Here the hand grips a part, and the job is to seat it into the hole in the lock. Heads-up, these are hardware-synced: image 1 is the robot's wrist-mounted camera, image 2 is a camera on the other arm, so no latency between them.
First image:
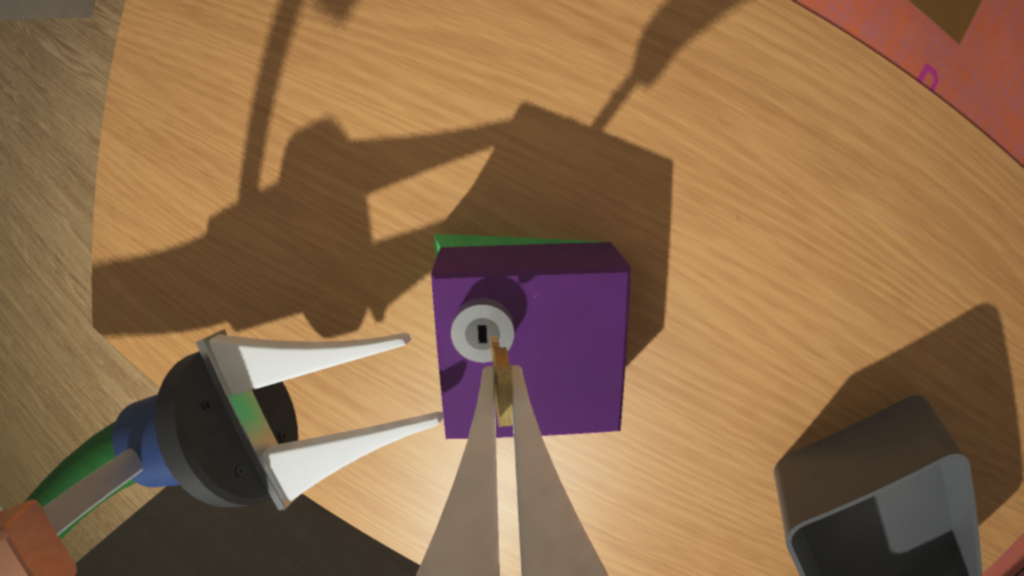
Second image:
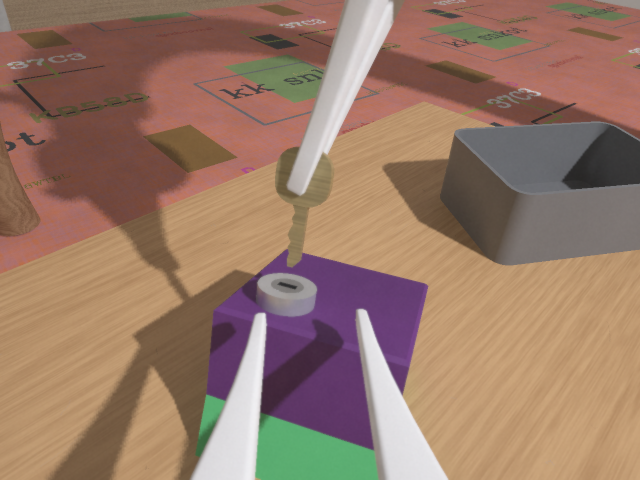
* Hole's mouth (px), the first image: (482, 334)
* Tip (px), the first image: (493, 338)
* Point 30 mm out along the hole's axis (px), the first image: (481, 372)
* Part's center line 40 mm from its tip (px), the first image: (503, 394)
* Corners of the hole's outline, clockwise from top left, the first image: (477, 325), (486, 324), (487, 343), (478, 343)
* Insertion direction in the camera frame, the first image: [-0.04, -0.32, 0.95]
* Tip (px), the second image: (290, 265)
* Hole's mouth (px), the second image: (287, 285)
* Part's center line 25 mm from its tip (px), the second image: (300, 204)
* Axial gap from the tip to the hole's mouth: 6.6 mm
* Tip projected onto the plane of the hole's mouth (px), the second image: (288, 281)
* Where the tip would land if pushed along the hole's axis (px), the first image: (493, 331)

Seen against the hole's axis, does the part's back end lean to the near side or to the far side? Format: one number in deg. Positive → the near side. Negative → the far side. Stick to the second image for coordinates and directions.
-4

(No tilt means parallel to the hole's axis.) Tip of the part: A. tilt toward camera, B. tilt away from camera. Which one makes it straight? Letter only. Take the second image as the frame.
B

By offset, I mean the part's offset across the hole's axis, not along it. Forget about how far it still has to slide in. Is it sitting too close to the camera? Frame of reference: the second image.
No

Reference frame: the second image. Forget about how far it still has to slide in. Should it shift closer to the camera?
Yes

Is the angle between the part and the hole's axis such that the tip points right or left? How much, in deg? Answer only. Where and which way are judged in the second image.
Left, 1 degree
